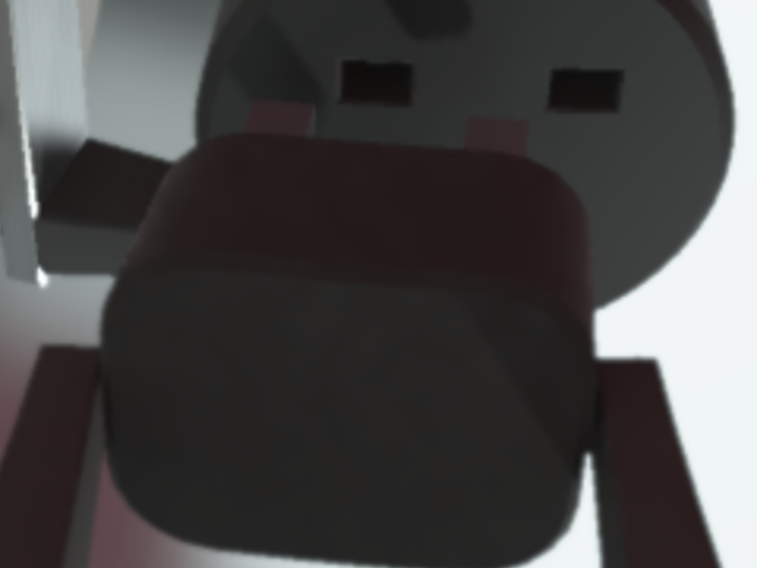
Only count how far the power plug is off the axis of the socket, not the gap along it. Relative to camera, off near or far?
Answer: Far
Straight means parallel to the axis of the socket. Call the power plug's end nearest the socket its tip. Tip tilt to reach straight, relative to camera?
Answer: 9° toward the camera.
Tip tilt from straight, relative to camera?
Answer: 9° away from the camera.
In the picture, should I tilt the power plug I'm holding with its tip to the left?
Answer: Yes
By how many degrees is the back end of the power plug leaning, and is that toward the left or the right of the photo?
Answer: 3°, toward the left.
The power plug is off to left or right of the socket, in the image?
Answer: Left
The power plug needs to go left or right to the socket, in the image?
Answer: Right
